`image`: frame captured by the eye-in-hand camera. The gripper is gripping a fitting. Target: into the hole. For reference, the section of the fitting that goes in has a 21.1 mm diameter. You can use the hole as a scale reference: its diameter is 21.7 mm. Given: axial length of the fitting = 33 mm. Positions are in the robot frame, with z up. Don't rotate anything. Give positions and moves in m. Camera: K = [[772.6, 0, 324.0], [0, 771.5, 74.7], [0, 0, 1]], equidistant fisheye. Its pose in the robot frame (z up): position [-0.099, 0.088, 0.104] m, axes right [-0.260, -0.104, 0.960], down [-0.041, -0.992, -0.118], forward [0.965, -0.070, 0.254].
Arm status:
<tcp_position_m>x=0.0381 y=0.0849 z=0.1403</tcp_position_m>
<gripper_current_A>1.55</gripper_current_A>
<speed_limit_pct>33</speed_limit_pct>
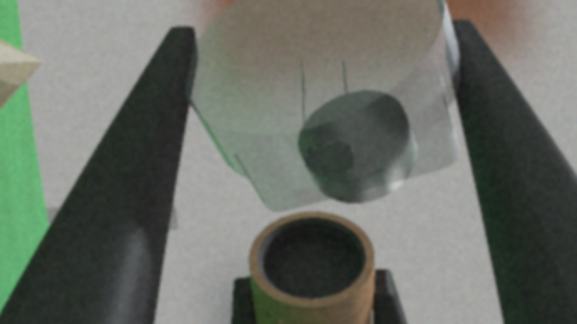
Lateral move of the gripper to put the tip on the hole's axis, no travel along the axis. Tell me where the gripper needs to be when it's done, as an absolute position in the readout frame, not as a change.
x=0.0409 y=0.0857 z=0.1294
